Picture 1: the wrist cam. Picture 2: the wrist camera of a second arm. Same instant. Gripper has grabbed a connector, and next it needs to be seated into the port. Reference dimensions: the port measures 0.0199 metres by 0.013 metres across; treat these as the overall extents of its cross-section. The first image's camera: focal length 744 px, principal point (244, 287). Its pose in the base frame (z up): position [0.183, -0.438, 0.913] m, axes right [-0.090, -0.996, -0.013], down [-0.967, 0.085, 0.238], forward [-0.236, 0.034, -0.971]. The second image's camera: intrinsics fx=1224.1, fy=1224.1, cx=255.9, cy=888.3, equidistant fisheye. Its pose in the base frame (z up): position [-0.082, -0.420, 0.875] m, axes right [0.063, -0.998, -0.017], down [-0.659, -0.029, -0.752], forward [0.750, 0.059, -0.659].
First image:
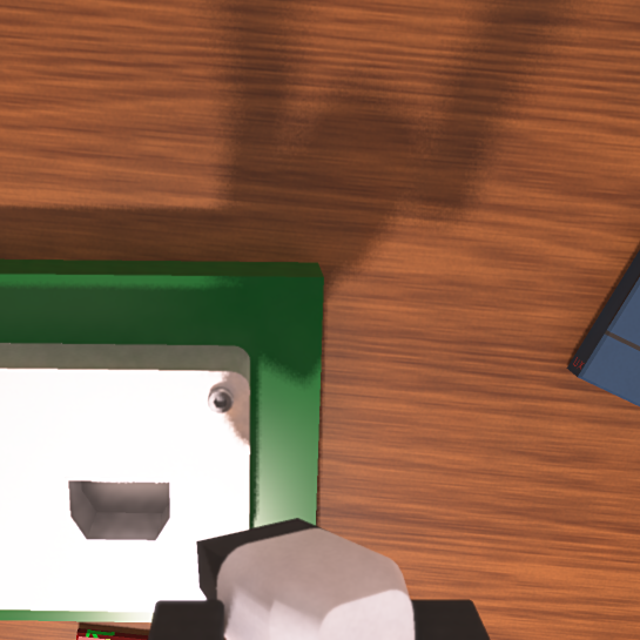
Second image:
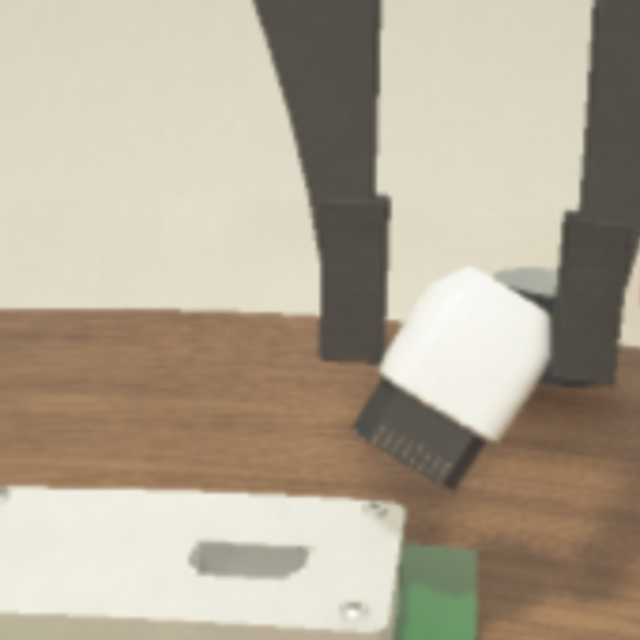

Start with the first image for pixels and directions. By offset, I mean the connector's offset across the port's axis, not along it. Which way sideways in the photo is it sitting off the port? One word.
right
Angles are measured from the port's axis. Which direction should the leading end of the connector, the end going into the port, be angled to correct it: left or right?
right
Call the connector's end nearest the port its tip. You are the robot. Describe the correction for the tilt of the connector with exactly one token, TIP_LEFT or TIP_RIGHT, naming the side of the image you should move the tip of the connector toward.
TIP_RIGHT
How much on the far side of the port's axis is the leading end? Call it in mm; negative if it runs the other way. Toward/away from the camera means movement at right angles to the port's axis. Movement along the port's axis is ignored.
-6
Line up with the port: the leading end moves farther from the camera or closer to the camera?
Farther
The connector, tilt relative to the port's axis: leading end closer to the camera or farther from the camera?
Farther
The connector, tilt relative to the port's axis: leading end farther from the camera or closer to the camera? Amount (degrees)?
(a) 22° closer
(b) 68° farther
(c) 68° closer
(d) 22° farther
d
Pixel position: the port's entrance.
(120, 511)
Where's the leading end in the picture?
(250, 566)
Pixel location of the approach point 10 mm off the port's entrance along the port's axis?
(110, 539)
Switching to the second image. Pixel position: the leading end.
(403, 459)
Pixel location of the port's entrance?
(248, 560)
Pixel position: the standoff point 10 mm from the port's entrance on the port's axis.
(247, 507)
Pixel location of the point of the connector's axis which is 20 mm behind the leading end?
(467, 357)
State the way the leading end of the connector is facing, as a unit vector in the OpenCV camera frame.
[-0.49, 0.76, 0.43]
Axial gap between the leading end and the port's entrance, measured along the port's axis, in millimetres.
20 mm
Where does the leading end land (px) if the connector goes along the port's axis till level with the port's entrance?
(398, 565)
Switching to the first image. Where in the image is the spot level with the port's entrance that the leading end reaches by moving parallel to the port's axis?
(250, 505)
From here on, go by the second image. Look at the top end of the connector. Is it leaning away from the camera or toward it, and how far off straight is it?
Away from the camera, 14 degrees
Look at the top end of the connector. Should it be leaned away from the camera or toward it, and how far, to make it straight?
Toward the camera, 14 degrees
